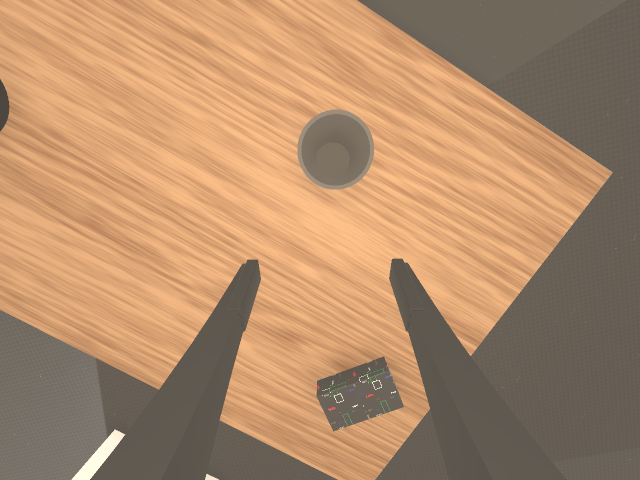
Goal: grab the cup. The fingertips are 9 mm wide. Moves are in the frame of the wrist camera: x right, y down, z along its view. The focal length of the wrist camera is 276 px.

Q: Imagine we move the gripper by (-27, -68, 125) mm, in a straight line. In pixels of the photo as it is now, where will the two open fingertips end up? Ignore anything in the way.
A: (259, 180) and (325, 180)

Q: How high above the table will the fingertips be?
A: 74 mm

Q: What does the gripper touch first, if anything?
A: The cup

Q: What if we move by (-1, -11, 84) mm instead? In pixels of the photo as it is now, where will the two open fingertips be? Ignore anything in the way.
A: (282, 243) and (360, 242)

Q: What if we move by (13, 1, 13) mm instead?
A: (291, 269) and (409, 269)

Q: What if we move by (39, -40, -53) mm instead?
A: (361, 143) and (585, 141)

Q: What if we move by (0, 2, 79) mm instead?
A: (282, 261) and (363, 260)
